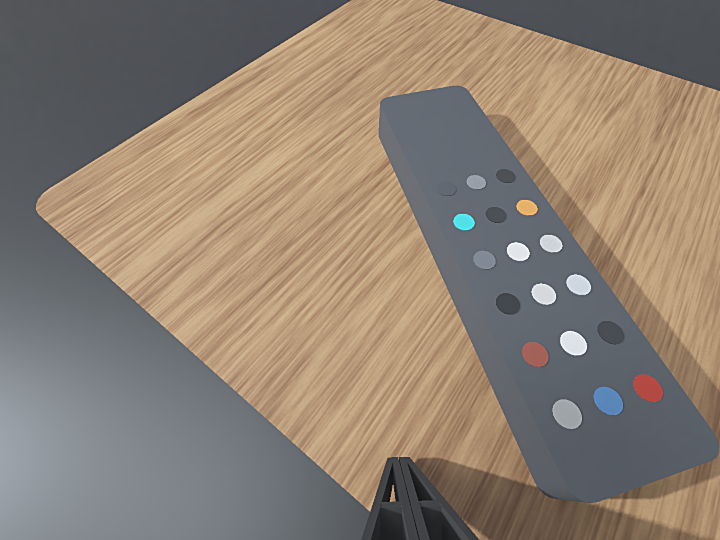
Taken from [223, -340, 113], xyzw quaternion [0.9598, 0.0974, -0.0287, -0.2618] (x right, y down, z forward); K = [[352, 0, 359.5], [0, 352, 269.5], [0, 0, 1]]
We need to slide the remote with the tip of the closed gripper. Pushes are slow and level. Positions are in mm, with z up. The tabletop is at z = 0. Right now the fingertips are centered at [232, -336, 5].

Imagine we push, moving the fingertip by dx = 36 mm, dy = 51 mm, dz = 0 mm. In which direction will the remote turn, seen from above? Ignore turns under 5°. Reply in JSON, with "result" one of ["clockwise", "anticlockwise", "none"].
{"result": "anticlockwise"}

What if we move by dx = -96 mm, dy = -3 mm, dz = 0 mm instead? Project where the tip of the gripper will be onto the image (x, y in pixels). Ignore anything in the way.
[71, 402]
